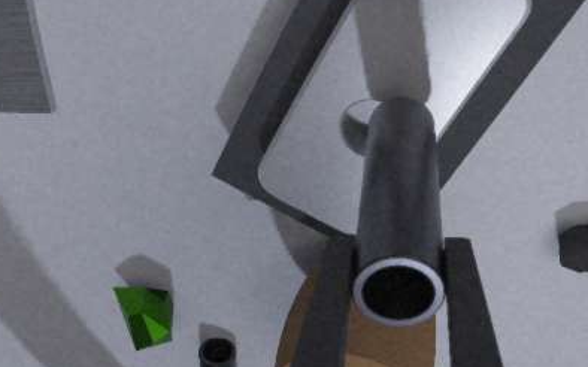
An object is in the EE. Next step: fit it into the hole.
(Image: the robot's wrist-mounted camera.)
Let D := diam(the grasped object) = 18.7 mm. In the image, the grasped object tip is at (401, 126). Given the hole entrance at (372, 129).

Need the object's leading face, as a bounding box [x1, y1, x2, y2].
[368, 97, 434, 155]

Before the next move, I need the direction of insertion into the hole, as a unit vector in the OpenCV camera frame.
[0.10, -0.55, 0.83]

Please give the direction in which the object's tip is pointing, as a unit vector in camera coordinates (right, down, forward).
[0.00, -0.54, 0.84]

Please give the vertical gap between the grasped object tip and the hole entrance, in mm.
11.9

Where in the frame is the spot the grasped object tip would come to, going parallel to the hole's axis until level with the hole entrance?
(405, 107)

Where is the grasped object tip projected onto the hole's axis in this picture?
(366, 149)

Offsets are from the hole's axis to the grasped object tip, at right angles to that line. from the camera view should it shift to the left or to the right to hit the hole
to the left

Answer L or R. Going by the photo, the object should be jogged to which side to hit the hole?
L

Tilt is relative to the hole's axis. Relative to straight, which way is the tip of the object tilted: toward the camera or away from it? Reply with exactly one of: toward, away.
away

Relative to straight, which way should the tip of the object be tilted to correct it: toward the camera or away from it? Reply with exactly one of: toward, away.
toward

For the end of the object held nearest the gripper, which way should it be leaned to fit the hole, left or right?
left

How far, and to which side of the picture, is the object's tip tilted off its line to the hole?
5° to the left

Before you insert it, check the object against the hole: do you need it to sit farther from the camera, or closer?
Farther

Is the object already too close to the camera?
Yes
